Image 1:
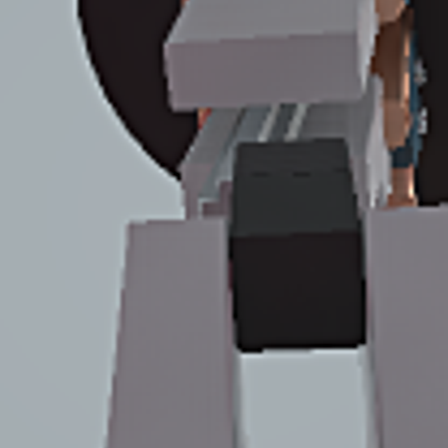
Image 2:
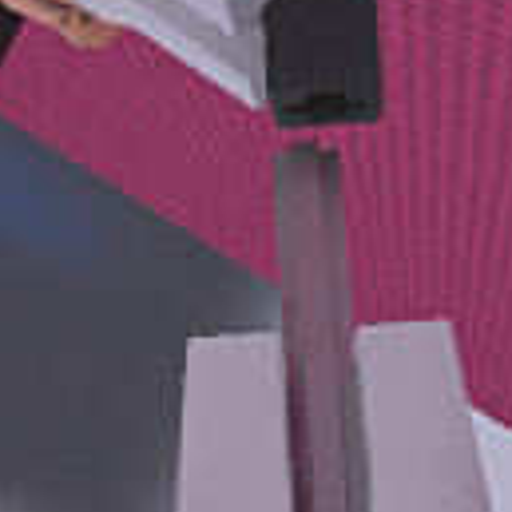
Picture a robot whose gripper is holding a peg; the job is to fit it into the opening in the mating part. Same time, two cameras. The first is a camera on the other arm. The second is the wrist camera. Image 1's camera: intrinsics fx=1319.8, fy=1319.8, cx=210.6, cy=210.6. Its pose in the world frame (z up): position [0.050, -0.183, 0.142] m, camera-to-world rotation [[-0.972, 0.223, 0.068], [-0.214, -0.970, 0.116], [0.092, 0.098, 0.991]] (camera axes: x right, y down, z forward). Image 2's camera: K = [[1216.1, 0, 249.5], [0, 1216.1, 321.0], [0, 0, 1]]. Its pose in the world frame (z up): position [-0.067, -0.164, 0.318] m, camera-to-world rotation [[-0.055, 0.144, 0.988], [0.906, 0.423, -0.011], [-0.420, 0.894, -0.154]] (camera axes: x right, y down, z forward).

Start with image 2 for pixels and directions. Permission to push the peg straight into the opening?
Not yet. Swing the peg's rear end 8° away from the camera, pivoting on its tip. Turn it 2° counterclockwise, as seen from its rear end. Shift the peg 2.5 mm right and 6.6 mm toward the camera. Then slide it straight in.

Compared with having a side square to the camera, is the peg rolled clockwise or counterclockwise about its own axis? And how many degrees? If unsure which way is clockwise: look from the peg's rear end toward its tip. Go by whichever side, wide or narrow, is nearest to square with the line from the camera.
Unclear from this view: somewhere between 12° clockwise and 17° counterclockwise. A closer look or another angle would help.
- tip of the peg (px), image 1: (231, 210)
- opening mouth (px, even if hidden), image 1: (293, 191)
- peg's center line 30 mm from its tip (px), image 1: (271, 116)
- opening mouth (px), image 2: (326, 107)
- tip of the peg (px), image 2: (304, 155)
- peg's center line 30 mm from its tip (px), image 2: (325, 428)
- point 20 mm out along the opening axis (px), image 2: (338, 299)
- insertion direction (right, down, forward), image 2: [-0.05, -0.98, 0.20]
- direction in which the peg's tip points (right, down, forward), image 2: [-0.05, -0.94, 0.34]
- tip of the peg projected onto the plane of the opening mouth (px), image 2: (303, 132)
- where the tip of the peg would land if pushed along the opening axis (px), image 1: (231, 220)

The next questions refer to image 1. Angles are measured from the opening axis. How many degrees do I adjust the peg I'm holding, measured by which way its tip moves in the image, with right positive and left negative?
8°
